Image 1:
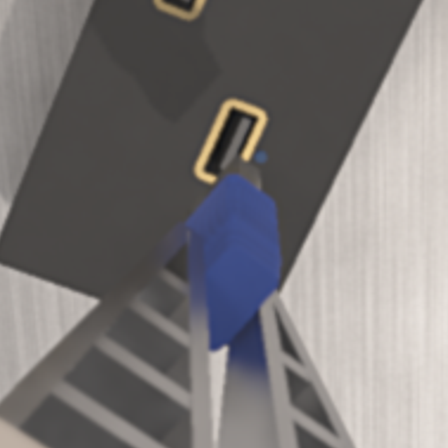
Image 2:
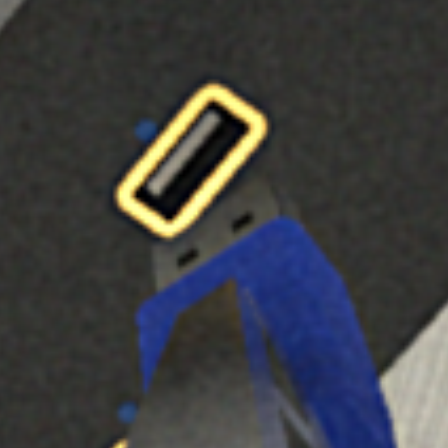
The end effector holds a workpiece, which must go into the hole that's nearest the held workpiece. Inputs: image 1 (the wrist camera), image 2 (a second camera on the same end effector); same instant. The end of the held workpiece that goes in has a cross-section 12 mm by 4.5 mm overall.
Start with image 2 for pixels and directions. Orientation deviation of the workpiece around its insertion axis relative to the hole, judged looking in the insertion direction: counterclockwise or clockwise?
clockwise
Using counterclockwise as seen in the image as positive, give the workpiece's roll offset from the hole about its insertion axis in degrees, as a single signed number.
-16
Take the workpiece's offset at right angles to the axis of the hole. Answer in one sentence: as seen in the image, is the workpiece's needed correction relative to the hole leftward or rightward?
Its needed correction is leftward.
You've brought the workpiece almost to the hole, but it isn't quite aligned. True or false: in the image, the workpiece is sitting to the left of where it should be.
False
